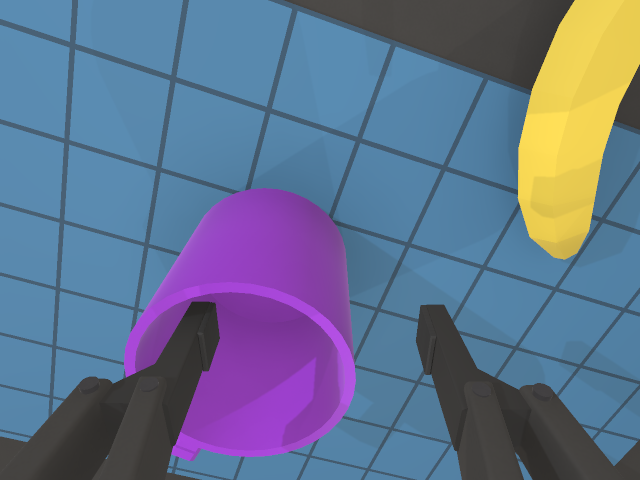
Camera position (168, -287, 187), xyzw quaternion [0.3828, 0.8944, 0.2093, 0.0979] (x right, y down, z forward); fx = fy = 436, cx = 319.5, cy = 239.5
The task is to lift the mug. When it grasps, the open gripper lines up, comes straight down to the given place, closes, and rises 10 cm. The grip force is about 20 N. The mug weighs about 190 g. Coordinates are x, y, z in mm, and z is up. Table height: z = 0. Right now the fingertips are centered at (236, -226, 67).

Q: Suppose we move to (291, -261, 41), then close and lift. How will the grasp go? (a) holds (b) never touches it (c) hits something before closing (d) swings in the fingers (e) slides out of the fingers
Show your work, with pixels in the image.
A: Open fingertips: (83, 310) and (247, 312)
Their height above the table: 41 mm
Way in: clear.
The fingers overlap it by 39 mm from their tips.
Width at the pads: 4 mm
Once gripped, the pads press on it about 5° from head-on.
Weight: about 190 g
Center of mass: (253, 310), 33 mm horizontally from the middle of where it's gripped
The pads can hold that.
Answer: a

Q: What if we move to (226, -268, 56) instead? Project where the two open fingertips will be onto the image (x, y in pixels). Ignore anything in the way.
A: (142, 207) and (350, 209)

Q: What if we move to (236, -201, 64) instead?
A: (274, 353) and (461, 356)

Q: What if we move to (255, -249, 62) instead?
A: (136, 303) and (330, 306)

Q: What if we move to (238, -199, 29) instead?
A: (284, 304) and (439, 306)

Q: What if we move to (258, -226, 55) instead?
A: (191, 332) and (369, 335)

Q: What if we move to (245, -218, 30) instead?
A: (240, 288) and (399, 290)

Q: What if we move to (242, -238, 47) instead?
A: (195, 277) and (375, 280)

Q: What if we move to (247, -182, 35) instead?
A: (297, 344) and (450, 347)
